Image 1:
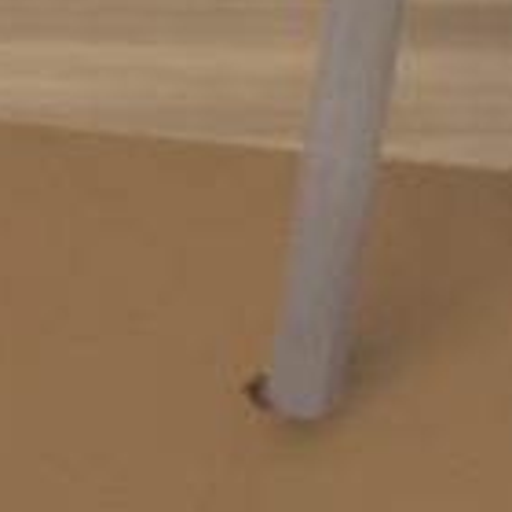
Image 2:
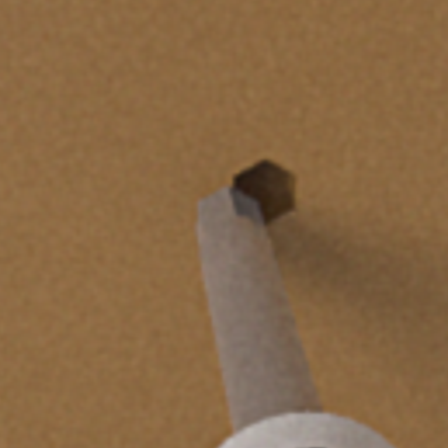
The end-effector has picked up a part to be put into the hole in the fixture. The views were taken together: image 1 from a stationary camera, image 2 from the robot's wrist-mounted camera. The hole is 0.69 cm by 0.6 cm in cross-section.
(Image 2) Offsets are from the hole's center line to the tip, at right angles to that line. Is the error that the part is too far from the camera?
Yes

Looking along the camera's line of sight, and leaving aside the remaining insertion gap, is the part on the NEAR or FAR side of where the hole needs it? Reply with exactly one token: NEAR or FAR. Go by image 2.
FAR

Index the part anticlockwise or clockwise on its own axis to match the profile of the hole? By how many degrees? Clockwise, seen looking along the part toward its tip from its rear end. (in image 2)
0°

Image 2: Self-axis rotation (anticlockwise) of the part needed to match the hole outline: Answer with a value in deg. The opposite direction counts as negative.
0

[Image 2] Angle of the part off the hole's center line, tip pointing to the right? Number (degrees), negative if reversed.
-1

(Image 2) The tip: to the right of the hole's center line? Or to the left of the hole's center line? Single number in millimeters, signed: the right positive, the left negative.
-4.1

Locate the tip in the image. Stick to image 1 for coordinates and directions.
(301, 403)

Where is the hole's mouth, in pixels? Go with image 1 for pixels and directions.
(279, 391)

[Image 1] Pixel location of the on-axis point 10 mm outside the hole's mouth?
(293, 300)

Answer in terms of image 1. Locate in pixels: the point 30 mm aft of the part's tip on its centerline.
(348, 109)

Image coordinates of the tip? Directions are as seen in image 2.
(226, 217)

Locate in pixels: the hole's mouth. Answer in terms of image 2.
(265, 193)

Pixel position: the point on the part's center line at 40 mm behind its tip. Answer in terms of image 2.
(267, 377)

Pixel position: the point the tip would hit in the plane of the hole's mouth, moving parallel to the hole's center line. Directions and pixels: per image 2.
(225, 211)

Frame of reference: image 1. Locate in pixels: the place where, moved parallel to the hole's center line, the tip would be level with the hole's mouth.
(299, 417)
